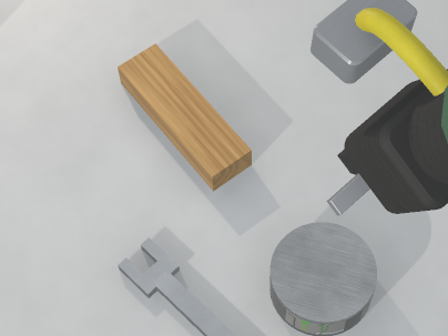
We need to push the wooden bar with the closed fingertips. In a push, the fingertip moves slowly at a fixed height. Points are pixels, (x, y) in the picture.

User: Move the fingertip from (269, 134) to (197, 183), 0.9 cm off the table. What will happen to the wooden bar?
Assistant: It slides, and turns clockwise by about 35° (seen from above).

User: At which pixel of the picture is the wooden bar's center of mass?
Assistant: (183, 115)

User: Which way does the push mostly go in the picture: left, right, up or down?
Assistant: left
